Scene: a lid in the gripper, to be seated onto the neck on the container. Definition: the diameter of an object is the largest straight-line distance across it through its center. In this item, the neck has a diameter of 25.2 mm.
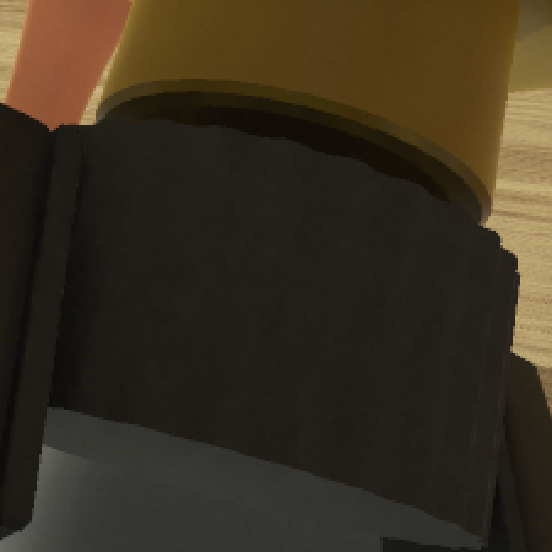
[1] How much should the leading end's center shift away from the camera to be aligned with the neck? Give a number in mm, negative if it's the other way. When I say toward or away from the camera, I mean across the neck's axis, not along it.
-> -0.7
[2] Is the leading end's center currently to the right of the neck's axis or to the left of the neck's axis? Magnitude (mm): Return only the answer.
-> left, 0.5 mm
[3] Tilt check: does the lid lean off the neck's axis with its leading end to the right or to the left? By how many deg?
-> 0°
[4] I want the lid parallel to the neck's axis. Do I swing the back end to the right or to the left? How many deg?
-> 0°
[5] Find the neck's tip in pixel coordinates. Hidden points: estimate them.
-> (286, 181)
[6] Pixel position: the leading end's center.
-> (266, 229)
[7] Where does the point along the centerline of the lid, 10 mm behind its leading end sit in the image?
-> (226, 394)
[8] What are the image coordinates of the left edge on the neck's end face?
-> (100, 135)
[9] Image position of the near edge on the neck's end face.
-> (304, 106)
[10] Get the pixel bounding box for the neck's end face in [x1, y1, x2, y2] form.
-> [101, 91, 481, 252]
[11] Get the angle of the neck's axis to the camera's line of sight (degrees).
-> 70°
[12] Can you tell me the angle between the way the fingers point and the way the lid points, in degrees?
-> 21°
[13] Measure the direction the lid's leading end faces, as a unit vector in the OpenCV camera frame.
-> [0.24, -0.85, 0.47]
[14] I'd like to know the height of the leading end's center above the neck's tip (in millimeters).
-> 3.1 mm
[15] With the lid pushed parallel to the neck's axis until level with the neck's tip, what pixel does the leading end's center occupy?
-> (277, 183)
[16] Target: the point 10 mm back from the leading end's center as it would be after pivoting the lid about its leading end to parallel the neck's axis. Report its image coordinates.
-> (226, 394)
